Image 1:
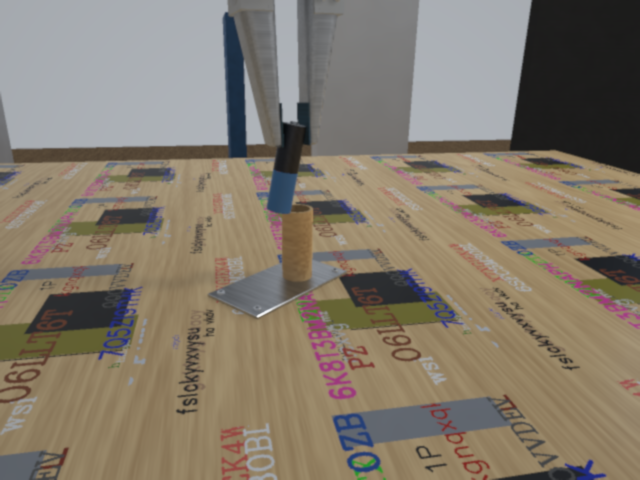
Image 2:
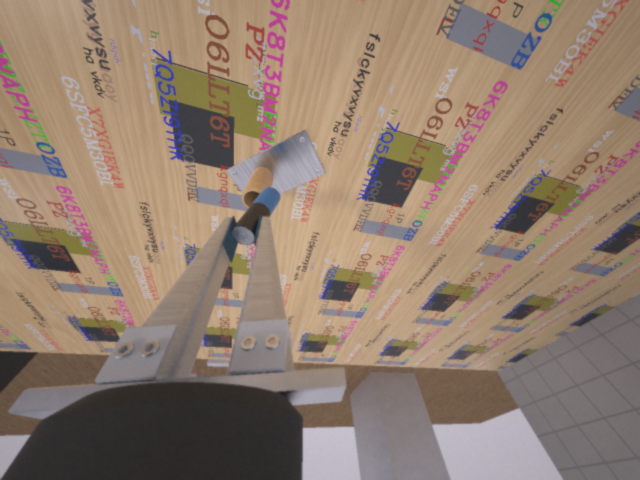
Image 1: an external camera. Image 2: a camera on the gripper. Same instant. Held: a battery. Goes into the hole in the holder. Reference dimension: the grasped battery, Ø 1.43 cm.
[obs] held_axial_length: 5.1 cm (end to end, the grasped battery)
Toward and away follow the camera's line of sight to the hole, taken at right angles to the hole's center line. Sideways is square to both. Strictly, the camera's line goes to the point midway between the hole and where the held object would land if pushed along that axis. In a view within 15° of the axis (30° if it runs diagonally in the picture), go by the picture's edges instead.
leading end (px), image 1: (278, 210)
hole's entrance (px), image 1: (297, 208)
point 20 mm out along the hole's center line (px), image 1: (297, 175)
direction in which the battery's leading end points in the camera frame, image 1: [-0.19, 0.94, 0.27]
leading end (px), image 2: (271, 195)
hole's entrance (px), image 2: (254, 200)
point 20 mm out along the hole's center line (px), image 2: (248, 214)
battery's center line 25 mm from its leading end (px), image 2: (259, 213)
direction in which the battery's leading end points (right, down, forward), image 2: [0.13, -0.61, 0.78]
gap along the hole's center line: 1.4 mm
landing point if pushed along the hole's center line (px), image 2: (271, 194)
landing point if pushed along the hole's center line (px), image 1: (278, 213)
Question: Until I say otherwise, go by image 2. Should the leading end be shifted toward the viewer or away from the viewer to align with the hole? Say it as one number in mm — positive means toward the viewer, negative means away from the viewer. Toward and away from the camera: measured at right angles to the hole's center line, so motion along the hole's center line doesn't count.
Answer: -9.8
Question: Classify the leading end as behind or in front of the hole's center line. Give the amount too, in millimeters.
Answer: 9.8 mm in front
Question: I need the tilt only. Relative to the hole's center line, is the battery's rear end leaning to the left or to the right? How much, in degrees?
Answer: 10° left
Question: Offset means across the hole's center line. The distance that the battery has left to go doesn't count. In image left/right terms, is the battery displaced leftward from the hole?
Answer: No
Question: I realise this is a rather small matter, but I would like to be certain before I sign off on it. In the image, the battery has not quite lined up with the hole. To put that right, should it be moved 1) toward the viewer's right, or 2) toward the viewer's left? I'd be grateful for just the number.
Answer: 2
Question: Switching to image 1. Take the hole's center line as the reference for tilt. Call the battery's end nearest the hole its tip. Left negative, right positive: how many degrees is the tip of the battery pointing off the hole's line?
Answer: -11°
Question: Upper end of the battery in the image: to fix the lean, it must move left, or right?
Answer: left
